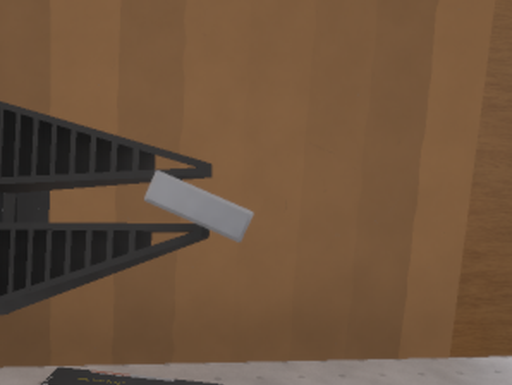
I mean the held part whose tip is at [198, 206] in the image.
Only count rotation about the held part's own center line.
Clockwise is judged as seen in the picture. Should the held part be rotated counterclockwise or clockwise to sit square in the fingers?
counterclockwise
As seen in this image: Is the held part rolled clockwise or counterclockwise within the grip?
clockwise
